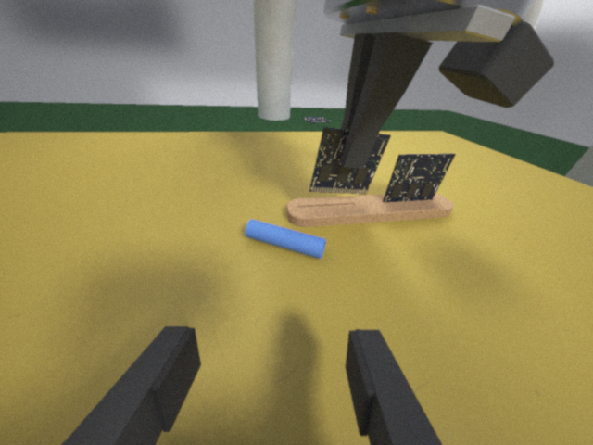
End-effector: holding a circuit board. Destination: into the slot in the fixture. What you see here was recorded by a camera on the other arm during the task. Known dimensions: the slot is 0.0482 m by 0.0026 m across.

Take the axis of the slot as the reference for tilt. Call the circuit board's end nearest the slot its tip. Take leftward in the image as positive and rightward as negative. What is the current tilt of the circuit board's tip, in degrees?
6.4°

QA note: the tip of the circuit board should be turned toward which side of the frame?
Right

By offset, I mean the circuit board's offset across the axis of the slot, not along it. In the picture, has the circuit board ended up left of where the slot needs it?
No

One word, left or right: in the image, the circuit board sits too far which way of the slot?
right

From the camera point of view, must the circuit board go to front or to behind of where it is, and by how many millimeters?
To front, 3 mm

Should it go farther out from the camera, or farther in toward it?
Farther in toward the camera, 3 mm.

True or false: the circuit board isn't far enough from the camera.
False
